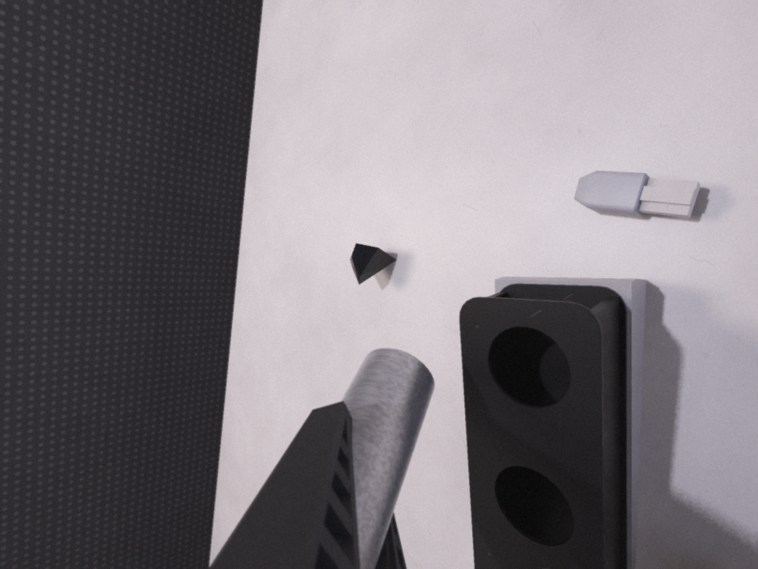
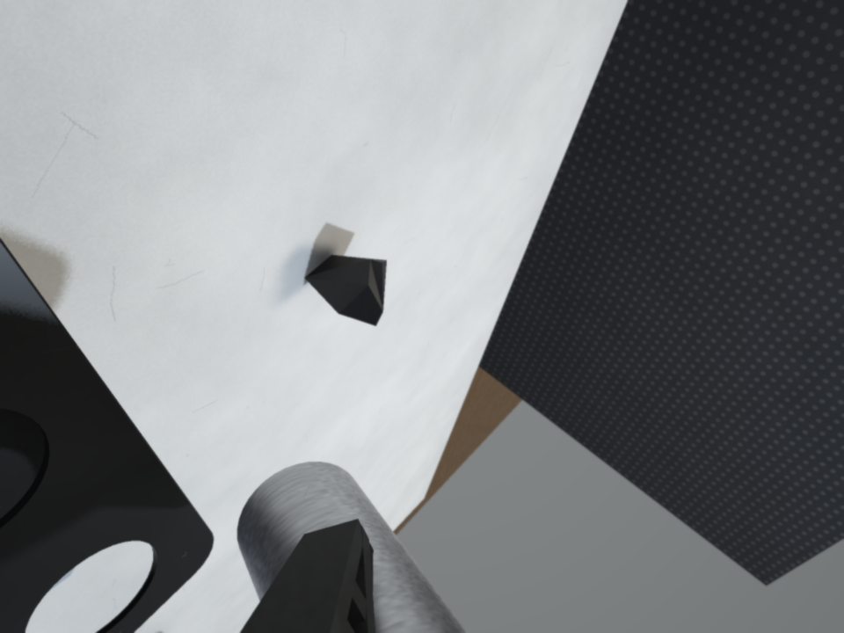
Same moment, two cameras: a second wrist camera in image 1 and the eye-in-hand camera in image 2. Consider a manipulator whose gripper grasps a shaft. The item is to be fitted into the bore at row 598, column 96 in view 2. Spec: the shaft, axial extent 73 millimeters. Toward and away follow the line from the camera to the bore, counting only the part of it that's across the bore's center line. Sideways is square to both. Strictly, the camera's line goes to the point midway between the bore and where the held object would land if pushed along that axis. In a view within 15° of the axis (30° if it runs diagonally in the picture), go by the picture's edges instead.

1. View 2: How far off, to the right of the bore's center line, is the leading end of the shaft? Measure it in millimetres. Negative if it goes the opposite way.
38.2

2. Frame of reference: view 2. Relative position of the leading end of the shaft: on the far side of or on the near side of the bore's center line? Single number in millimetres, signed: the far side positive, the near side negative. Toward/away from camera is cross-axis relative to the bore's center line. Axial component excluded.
-1.1

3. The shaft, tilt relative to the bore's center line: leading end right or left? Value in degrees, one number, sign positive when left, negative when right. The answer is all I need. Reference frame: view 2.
-14.9

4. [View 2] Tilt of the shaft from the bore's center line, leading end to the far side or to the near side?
far side

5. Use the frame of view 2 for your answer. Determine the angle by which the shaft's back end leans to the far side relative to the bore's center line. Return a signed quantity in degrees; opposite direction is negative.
-26.4
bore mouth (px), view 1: [526, 367]
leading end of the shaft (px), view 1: [399, 372]
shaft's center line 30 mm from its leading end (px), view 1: [367, 444]
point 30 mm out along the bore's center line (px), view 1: [480, 401]
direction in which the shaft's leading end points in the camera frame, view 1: [0.36, -0.56, 0.75]
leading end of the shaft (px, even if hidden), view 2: [299, 514]
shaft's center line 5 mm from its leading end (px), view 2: [306, 527]
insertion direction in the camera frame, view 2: [-0.76, -0.47, 0.45]
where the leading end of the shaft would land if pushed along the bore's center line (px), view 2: [239, 460]
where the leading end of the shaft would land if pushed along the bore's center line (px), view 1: [432, 356]
